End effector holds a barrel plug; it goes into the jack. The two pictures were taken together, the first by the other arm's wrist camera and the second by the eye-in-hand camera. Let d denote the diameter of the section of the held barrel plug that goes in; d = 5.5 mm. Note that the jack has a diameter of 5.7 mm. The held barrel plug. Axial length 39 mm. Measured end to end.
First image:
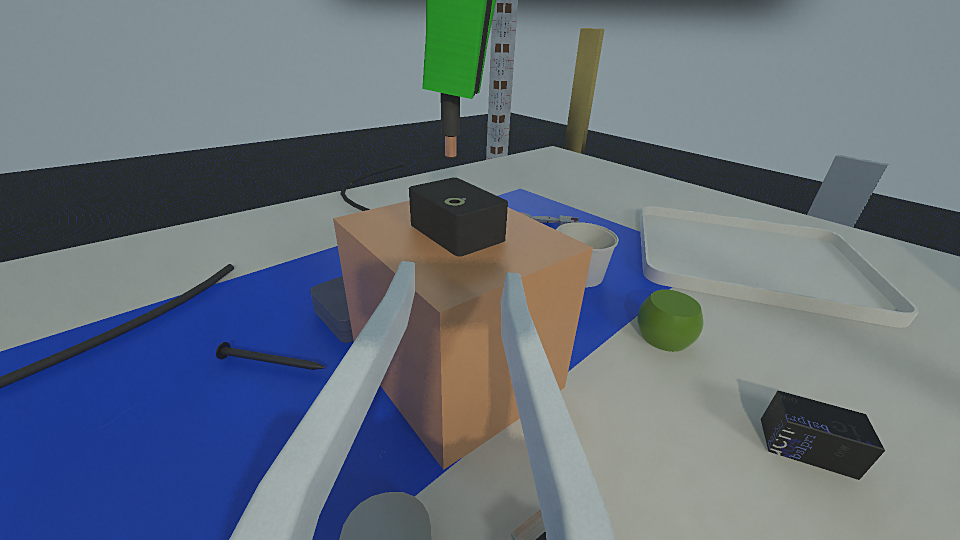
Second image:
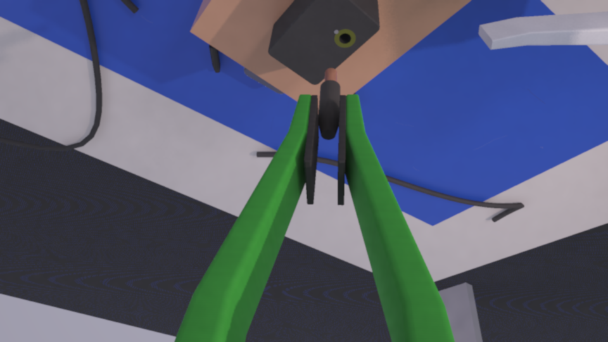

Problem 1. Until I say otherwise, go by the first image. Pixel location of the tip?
[450, 157]
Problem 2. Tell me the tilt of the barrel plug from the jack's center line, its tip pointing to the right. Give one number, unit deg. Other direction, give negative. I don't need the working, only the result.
0
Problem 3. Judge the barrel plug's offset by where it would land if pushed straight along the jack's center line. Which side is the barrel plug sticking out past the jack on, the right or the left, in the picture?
left
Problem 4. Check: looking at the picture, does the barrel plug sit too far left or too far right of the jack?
Too far left
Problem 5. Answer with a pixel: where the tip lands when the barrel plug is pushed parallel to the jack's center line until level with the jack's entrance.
[450, 196]
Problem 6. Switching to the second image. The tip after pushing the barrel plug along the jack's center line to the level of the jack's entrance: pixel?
[332, 44]
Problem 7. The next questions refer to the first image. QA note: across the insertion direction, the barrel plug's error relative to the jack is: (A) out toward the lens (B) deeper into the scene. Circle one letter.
B
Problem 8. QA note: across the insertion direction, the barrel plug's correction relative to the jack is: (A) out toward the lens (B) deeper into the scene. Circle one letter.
A
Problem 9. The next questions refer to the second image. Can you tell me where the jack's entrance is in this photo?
[345, 38]
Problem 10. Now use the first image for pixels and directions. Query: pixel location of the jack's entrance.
[454, 201]
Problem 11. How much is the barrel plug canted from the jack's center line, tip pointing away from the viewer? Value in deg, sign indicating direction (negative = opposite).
0
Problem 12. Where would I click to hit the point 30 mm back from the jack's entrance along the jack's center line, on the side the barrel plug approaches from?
[454, 140]
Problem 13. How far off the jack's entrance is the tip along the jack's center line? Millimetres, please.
20.5 mm
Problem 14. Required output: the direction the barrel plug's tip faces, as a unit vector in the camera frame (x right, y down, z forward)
[-0.03, 0.86, 0.52]
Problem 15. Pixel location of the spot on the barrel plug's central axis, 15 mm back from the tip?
[450, 125]
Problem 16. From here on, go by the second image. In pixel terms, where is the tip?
[331, 71]
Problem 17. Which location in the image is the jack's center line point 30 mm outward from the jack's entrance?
[344, 79]
